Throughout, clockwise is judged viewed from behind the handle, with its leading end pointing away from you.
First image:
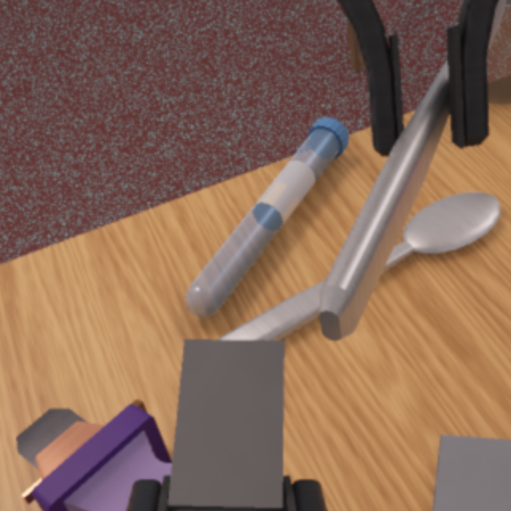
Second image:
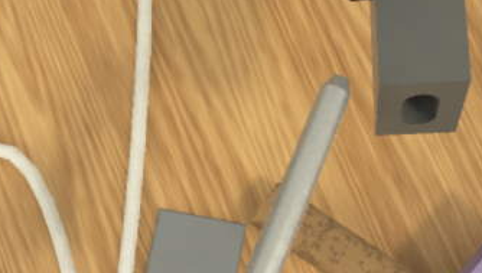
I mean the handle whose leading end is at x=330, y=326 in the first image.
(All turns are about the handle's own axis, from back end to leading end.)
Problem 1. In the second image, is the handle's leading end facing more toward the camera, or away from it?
away

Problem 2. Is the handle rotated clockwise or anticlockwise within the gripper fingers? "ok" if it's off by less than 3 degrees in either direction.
ok
